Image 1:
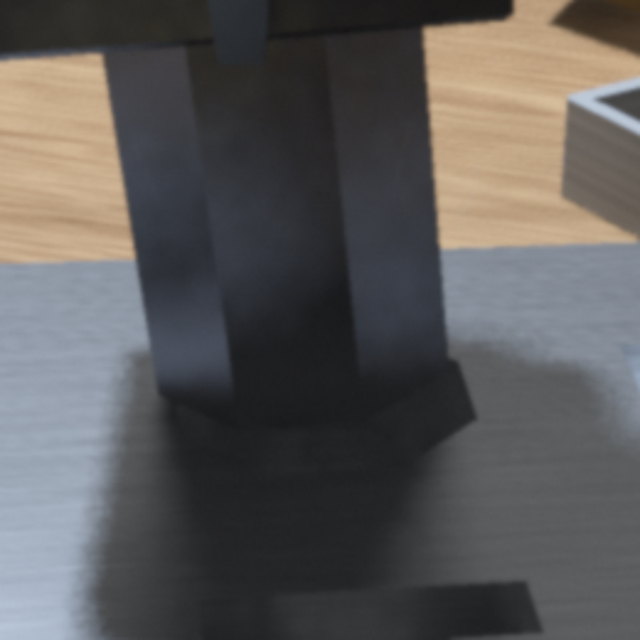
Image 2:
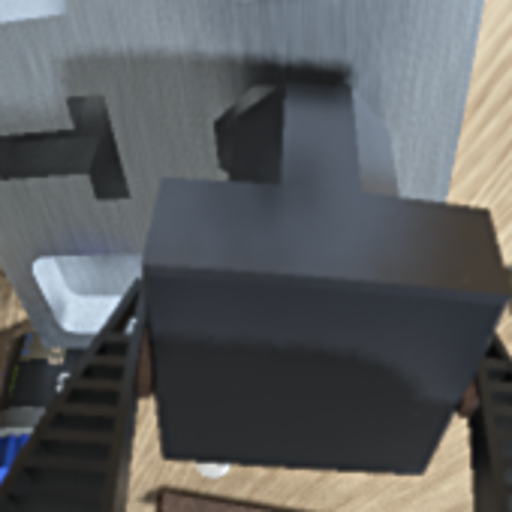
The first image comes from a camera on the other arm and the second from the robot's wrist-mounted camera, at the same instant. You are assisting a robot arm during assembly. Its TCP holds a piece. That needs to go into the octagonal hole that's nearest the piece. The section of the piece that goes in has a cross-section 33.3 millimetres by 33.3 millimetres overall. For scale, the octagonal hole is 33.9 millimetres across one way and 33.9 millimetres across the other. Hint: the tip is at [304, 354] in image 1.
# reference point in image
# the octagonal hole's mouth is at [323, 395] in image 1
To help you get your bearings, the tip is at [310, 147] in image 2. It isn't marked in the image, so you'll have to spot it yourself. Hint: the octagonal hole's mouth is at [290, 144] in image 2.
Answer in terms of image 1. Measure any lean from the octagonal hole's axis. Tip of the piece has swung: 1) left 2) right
2
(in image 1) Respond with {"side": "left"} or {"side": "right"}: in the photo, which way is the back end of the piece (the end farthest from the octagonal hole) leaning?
{"side": "left"}
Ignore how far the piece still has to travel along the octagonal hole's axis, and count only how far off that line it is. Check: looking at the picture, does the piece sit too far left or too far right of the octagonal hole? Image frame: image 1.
Too far left
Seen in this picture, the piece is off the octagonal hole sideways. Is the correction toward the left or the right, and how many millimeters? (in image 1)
Toward the right, 2.1 mm
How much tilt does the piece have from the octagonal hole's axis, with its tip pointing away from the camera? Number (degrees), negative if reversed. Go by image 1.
0
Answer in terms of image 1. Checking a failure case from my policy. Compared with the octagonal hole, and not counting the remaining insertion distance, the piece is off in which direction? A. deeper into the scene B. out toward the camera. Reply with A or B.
A
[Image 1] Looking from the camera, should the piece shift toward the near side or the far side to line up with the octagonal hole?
Near side
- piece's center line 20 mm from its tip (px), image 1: [285, 195]
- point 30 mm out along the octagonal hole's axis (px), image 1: [323, 151]
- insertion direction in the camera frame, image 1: [-0.03, 0.83, 0.55]
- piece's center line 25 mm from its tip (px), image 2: [310, 219]
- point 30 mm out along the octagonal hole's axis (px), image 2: [286, 241]
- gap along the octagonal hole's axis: 3.0 mm
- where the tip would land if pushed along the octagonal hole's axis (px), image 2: [310, 139]
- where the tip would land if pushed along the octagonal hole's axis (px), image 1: [304, 377]
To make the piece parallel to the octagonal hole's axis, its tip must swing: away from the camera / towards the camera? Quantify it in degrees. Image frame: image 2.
6° towards
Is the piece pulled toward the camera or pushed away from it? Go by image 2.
pulled
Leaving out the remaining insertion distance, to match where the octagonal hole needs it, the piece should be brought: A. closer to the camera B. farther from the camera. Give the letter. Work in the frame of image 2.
B
